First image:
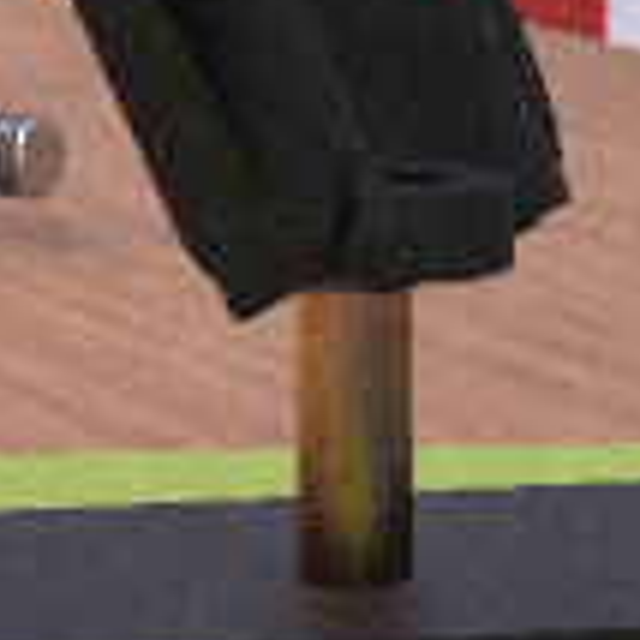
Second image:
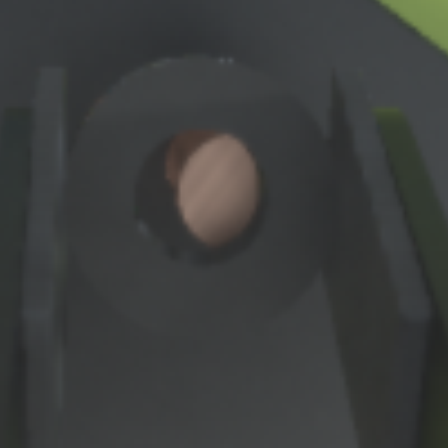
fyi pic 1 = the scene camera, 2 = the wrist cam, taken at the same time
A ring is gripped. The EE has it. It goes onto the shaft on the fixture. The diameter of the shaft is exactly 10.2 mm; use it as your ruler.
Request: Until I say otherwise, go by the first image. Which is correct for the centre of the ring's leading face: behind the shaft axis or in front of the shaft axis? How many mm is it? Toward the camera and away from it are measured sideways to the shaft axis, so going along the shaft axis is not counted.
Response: 2 mm behind

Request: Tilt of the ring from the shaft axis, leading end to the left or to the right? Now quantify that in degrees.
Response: 0.0°
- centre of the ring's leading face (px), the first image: (388, 265)
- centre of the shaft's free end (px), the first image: (355, 284)
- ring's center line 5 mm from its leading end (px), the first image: (388, 209)
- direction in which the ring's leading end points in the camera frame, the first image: [-0.01, 1.00, 0.08]
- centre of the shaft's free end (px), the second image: (238, 193)
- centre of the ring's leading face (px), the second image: (195, 186)
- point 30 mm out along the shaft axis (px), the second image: (278, 244)
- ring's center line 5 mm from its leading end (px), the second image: (199, 193)
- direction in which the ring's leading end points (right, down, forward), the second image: [0.00, 0.09, 1.00]
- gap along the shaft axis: 1 mm
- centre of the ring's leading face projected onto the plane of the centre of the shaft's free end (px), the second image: (194, 185)
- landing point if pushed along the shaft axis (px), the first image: (388, 279)
